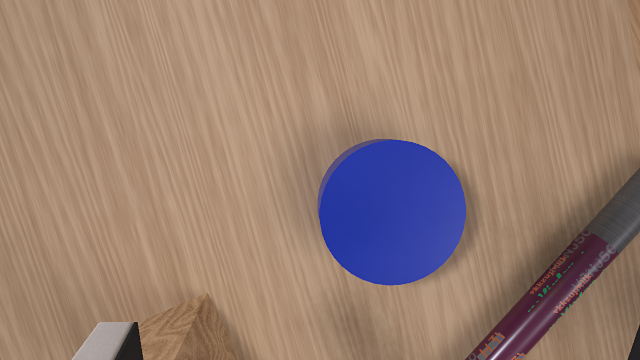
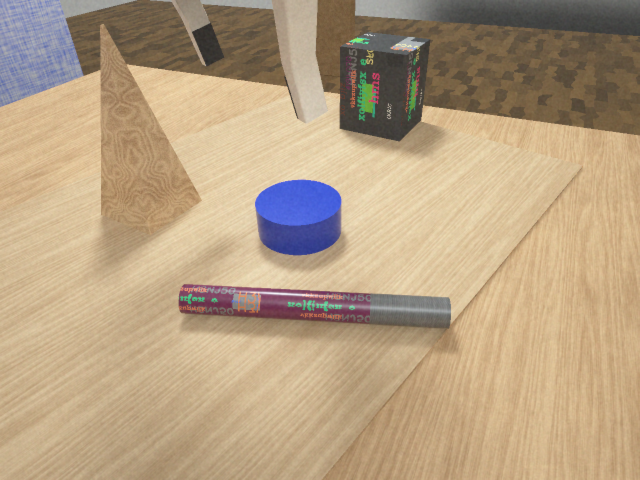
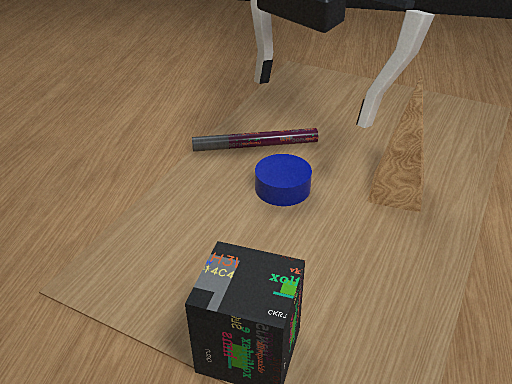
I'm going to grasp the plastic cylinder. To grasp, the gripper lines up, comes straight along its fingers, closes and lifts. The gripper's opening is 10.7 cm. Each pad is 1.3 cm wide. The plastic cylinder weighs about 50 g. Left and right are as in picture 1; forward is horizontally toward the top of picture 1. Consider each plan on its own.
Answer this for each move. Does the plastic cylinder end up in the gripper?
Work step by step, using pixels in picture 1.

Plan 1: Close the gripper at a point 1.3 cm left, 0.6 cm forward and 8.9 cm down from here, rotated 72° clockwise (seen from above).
Open fingertips: [276, 103] and [356, 347]
Their height above the table: 0.9 cm
Way in: clear.
The fingers overlap it by 1.3 cm from their tips.
They meet a corner or a slope.
That's too steep for friction to hold.
Answer: No

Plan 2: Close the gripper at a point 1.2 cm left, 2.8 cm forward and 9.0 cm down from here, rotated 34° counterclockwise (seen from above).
Open fingertips: [210, 247] and [429, 101]
Their height above the table: 0.8 cm
Way in: clear.
The fingers overlap it by 1.7 cm from their tips.
They only catch its edge, so the first finger pushes it aside.
Answer: No

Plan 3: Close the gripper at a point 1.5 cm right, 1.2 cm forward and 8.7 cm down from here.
Open fingertips: [254, 214] and [515, 214]
Their height above the table: 1.1 cm
Way in: clear.
The fingers overlap it by 1.5 cm from their tips.
Width at the pads: 5.5 cm
Once gripped, the pads press on it head-on.
Weight: about 50 g
Center of mass: [387, 208]
The pads can hold that.
Answer: Yes

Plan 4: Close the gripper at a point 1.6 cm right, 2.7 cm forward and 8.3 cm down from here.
Open fingertips: [254, 177] and [523, 179]
Their height above the table: 1.5 cm
Way in: clear.
The fingers overlap it by 1.0 cm from their tips.
Width at the pads: 5.4 cm
Once gripped, the pads press on it about 10° from head-on.
Weight: about 50 g
Center of mass: [387, 208]
The pads can hold that.
Answer: Yes

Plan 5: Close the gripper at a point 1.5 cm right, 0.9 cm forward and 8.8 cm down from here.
Open fingertips: [255, 222] and [514, 222]
Their height above the table: 0.9 cm
Way in: clear.
The fingers overlap it by 1.6 cm from their tips.
Width at the pads: 5.5 cm
Once gripped, the pads press on it head-on.
Weight: about 50 g
Center of mass: [387, 208]
The pads can hold that.
Answer: Yes
